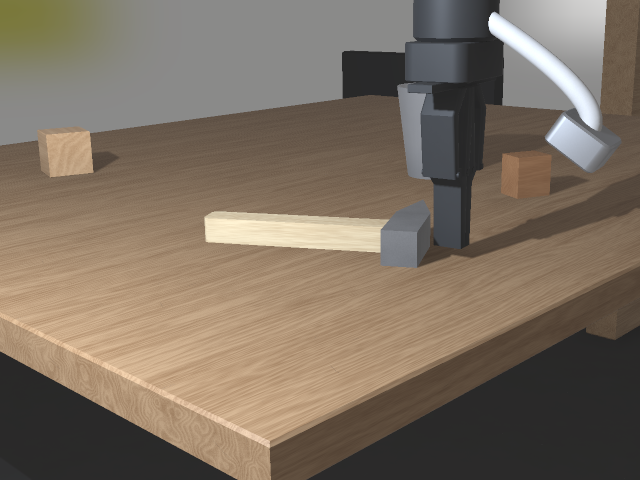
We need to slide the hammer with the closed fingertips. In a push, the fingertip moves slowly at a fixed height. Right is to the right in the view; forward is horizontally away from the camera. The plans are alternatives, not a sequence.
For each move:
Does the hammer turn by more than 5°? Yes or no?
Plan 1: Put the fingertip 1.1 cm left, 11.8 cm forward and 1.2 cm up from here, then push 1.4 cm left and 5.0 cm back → No
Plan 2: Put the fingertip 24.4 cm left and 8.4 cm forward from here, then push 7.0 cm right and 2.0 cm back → No
